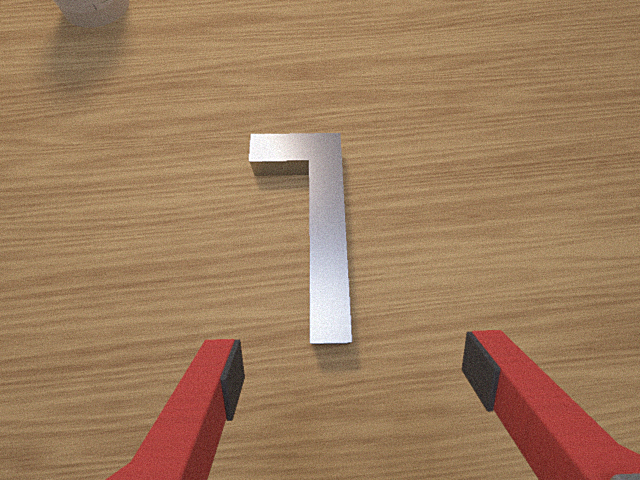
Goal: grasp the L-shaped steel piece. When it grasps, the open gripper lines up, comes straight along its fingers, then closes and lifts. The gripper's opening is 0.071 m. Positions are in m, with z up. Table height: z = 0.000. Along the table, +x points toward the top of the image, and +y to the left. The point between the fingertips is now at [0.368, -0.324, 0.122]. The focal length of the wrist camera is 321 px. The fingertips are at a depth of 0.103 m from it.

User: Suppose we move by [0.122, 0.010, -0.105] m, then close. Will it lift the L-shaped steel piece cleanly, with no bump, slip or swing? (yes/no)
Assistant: yes

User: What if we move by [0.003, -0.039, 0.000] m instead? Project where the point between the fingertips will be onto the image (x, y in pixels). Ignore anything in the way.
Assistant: [474, 346]

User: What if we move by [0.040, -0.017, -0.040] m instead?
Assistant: [378, 269]

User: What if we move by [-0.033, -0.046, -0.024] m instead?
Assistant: [481, 457]
